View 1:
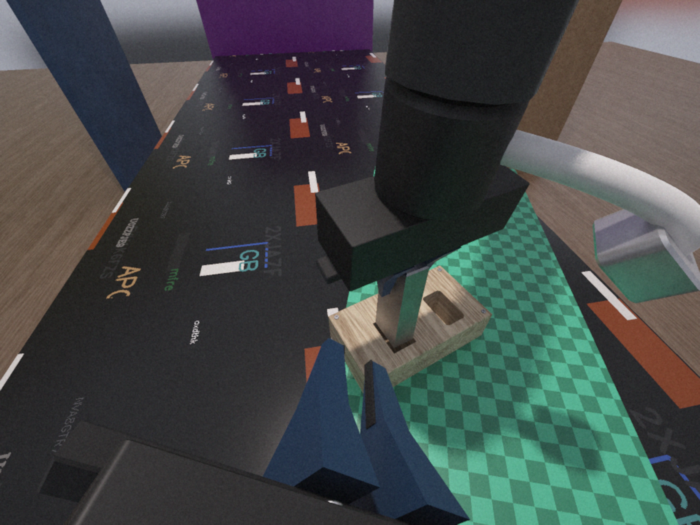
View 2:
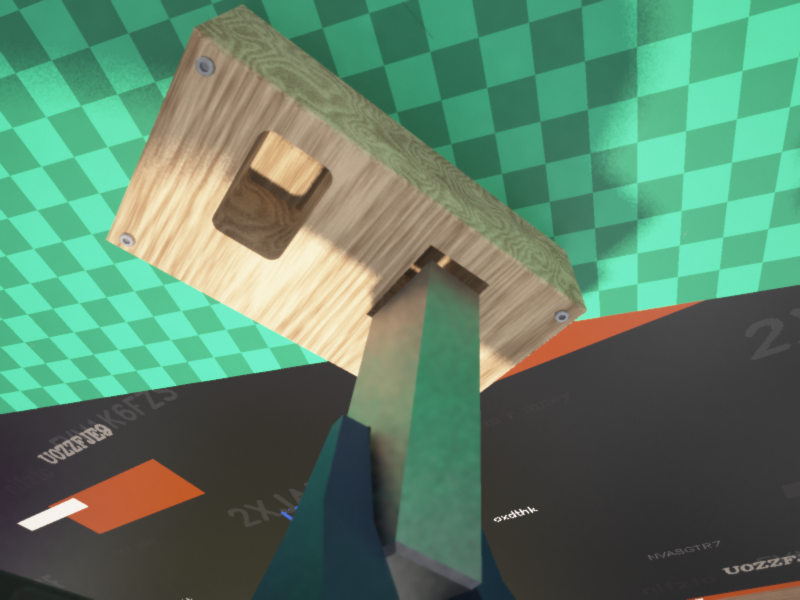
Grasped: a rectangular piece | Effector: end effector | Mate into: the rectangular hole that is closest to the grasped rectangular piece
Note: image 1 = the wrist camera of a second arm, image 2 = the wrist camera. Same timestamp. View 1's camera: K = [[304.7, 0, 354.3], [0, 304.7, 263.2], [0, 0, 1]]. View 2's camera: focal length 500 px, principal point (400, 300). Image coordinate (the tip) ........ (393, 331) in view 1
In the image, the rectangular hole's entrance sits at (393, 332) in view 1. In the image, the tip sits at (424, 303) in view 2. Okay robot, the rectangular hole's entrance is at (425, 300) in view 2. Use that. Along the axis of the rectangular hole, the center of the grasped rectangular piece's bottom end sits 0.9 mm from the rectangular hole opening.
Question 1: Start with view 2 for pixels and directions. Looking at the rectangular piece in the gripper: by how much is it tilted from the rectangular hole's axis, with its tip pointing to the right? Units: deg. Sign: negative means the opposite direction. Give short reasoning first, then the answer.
Tip at (424, 303)
50 mm back along its center line: (406, 442)
If it were straight, that would be at (417, 443)
The difference has a component of 11.6 px to the left
At about 4.49 px/mm, that's 11.6 / 4.49 = 2.6 mm
Its tail end leans asin(2.6 / 50) = 3° that way, so its tip points to the right
Final answer: +3
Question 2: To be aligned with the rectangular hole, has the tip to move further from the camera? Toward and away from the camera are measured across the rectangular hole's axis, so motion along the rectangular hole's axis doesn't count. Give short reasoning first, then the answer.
View 2: tip at (424, 303), rectangular hole at (425, 300)
View 1: tip at (393, 331), rectangular hole at (393, 332)
Let g be the gap along the axis, d the offset away from view 2's camera, and s the offset to the right in view 2
s ≈ -0.4 mm
In view 2 it looks 1.1 mm out along the axis: 0.61 g + 0.79 d = 1.1
In view 1 it looks -0.6 mm across the axis (right is positive): -0.98 d - 0.21 s = -0.6
Solving: g = 0.9 mm, d = 0.7 mm
Final answer: No
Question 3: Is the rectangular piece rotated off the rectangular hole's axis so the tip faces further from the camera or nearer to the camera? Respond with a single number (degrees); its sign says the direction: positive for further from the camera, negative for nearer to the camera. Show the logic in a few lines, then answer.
If it were straight, the rectangular piece would be seen about 38° from end-on
It's seen about 39° from end-on
Its tail end leans 39 - 38 = 1° further from the camera, so its tip points nearer to the camera
Final answer: -1
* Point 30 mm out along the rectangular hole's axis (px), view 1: (397, 310)
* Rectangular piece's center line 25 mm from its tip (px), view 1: (396, 312)
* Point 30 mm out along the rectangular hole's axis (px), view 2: (422, 372)
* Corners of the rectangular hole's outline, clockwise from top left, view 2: (430, 244), (489, 285), (421, 347), (365, 314)
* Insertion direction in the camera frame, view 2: [0.07, -0.61, 0.79]
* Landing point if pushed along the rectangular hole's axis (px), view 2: (424, 301)
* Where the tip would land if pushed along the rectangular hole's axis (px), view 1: (393, 331)
